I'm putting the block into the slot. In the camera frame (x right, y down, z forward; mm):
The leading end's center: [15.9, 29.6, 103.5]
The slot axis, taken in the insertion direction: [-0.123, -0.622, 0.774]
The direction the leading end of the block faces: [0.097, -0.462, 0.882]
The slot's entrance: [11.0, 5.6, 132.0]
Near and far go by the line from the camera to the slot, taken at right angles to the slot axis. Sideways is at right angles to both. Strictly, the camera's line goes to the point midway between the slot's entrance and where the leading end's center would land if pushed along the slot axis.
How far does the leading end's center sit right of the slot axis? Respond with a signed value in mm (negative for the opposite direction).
0.0

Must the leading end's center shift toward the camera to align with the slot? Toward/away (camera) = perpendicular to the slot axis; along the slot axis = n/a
yes

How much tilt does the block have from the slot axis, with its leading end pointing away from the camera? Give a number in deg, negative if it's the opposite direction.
+14

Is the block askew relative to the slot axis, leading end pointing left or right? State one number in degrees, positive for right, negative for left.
+9
